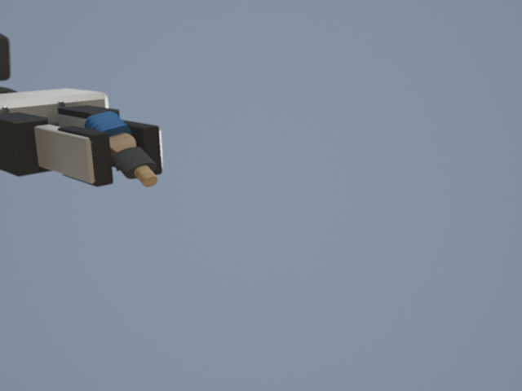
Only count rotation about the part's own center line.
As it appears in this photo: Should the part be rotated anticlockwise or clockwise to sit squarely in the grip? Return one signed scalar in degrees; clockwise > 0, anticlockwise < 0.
11
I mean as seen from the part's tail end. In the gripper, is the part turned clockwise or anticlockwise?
clockwise
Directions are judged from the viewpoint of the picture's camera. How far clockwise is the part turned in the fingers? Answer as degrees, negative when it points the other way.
-11
